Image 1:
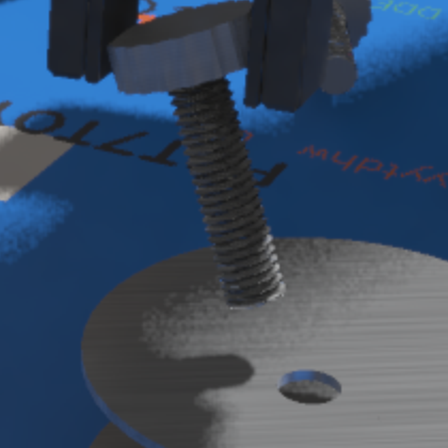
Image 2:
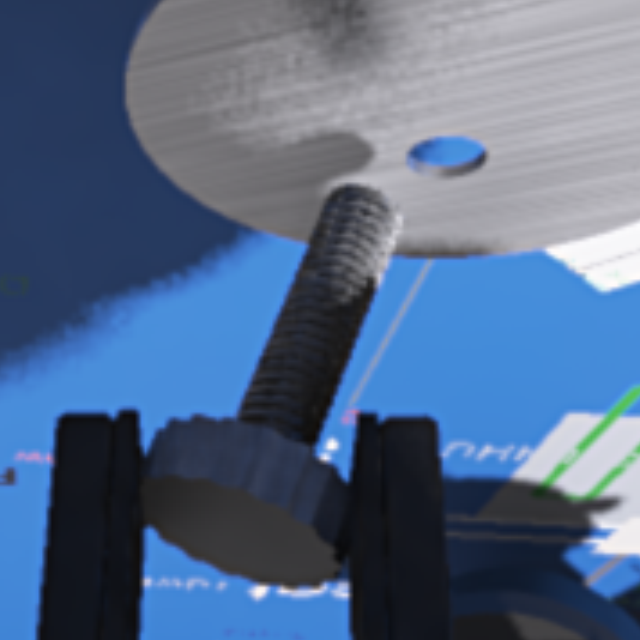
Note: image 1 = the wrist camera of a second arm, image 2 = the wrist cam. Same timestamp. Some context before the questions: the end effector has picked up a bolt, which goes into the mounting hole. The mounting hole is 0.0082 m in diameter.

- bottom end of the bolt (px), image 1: (256, 298)
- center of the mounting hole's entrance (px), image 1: (309, 386)
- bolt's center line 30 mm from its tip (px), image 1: (194, 71)
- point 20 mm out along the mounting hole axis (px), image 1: (320, 246)
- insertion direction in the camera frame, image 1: [-0.05, 0.86, 0.51]
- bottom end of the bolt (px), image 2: (366, 208)
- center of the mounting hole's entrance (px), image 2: (446, 157)
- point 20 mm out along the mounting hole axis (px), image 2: (455, 337)
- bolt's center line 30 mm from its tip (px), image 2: (258, 474)
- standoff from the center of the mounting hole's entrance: 0.0087 m
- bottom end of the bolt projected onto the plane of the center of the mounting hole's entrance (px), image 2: (364, 130)
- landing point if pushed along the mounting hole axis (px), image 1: (252, 356)
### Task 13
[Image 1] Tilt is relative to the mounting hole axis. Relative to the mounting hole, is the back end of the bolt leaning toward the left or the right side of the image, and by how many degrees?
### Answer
Toward the left side, 18 degrees
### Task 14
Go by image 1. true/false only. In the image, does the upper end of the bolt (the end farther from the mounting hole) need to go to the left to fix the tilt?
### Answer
false
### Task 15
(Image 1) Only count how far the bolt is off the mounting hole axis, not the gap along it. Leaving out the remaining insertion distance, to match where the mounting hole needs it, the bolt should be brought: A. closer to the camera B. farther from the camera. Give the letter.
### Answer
A
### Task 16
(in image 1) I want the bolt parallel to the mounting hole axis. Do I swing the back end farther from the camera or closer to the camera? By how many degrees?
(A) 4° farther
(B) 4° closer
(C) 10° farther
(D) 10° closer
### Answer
D
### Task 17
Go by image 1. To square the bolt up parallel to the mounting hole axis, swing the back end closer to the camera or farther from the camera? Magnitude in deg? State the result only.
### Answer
closer, 10°
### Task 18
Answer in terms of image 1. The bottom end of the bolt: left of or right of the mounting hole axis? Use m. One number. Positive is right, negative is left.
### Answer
-0.0074
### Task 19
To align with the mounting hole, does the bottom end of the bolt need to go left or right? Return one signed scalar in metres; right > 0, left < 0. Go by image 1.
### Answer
0.0074
